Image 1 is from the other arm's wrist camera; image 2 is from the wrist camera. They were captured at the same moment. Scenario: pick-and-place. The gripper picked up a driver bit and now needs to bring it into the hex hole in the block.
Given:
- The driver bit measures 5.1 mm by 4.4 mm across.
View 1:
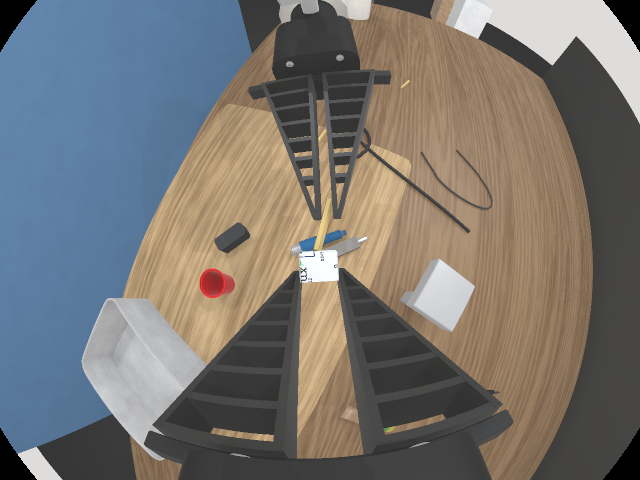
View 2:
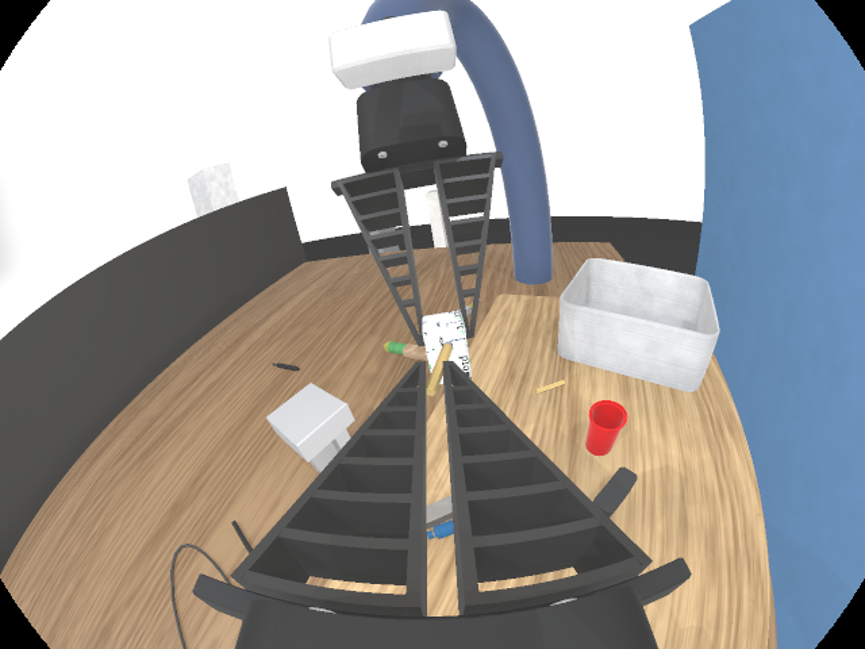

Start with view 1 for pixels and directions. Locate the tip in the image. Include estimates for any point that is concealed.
(317, 250)
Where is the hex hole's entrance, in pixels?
(317, 252)
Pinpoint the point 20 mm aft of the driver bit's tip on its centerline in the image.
(325, 218)
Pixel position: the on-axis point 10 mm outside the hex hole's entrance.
(316, 234)
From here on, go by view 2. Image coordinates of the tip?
(447, 347)
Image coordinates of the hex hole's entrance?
(447, 346)
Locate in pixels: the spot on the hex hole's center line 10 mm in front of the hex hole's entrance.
(449, 357)
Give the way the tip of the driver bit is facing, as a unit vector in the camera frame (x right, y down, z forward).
[0.26, -0.51, 0.82]
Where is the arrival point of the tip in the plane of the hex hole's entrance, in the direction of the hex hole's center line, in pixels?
(447, 346)
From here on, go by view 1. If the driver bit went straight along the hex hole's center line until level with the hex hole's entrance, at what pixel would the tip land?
(317, 252)
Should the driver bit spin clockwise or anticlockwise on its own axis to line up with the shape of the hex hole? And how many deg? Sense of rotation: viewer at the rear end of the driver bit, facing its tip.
Can't tell exactly from this view: somewhere between 38° clockwise and 3° clockwise. I'd look again from closer, or from another side.
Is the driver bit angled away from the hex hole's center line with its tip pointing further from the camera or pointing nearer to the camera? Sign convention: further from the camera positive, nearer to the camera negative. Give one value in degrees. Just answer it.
-4
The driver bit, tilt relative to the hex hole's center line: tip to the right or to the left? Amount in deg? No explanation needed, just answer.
18° left
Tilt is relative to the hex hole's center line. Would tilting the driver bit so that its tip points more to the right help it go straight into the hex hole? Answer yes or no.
yes
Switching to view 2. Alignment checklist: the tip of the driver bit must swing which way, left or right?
left
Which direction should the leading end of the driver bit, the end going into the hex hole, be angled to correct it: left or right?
left
